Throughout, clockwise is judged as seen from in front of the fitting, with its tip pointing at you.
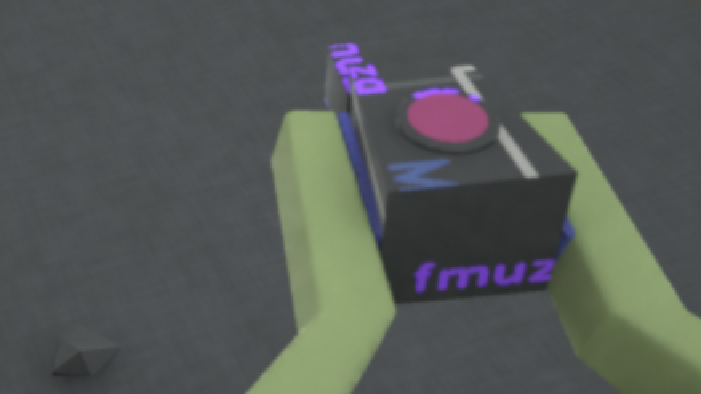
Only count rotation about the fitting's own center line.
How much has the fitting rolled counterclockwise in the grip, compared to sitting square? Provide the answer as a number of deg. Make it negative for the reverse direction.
-9

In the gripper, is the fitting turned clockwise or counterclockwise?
clockwise

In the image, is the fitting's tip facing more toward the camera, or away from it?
away
